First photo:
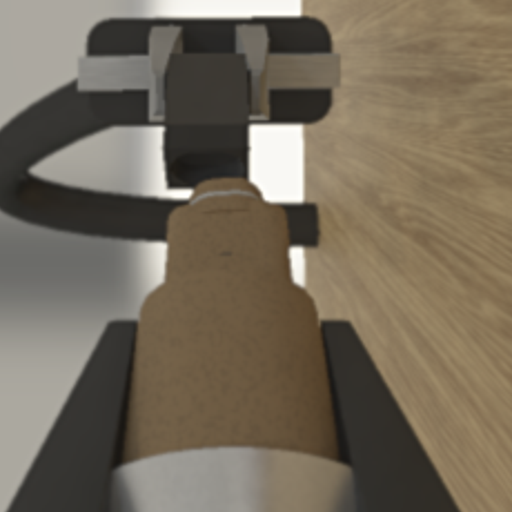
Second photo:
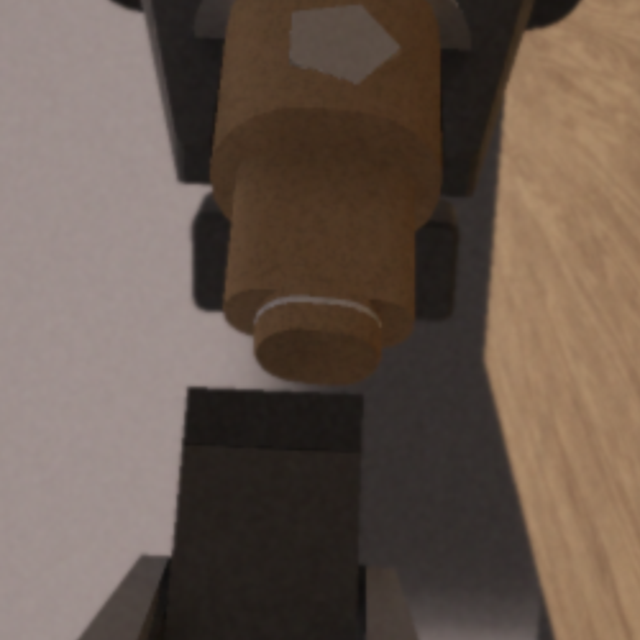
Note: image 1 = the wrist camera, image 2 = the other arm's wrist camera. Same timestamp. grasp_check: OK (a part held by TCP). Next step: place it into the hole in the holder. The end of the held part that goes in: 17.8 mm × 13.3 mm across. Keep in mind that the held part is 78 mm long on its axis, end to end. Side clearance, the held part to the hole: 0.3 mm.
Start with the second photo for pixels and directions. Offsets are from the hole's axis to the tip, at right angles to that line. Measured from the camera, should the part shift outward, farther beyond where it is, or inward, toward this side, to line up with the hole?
Inward
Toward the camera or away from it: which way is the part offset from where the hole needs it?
Away
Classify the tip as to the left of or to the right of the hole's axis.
Right
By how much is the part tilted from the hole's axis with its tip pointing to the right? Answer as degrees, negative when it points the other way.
0
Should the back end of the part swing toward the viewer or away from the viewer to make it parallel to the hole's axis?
Toward
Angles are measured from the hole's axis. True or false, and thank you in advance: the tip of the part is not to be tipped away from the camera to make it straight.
False
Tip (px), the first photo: (226, 197)
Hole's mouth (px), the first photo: (207, 170)
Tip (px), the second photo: (316, 358)
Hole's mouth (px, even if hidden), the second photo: (276, 418)
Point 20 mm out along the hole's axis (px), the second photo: (284, 285)
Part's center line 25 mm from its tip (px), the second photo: (323, 221)
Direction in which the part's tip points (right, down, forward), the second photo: [-0.04, 0.85, -0.53]
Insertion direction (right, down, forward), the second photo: [-0.05, 0.92, -0.39]
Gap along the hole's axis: 11.3 mm
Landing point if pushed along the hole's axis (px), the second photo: (313, 433)
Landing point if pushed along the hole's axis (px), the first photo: (226, 159)
